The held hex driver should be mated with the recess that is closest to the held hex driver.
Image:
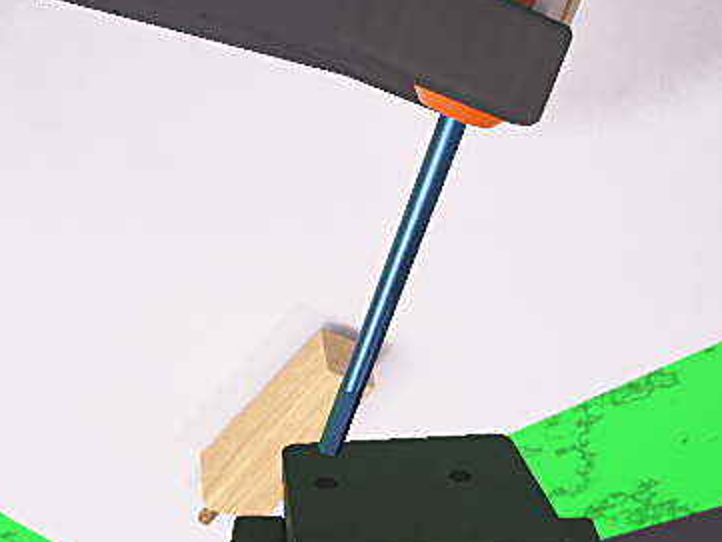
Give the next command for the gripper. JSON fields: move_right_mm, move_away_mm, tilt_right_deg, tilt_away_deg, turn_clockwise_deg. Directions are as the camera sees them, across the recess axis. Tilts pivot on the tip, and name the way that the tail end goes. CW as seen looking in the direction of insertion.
{"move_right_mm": -0.4, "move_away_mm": 3.3, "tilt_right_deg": -18, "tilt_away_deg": 2, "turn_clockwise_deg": -9}
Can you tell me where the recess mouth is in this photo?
(325, 483)
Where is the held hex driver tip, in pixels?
(328, 451)
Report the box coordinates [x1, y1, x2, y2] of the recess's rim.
[312, 477, 338, 489]
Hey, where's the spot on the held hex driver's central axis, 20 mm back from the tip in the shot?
(378, 317)
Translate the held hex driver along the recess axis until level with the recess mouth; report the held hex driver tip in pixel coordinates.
(328, 494)
